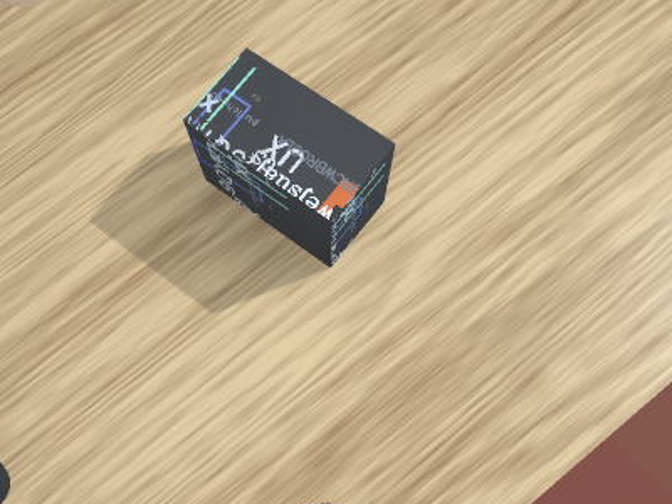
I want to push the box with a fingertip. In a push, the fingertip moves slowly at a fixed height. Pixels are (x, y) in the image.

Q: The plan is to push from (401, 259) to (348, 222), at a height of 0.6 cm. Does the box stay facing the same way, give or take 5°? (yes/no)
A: yes
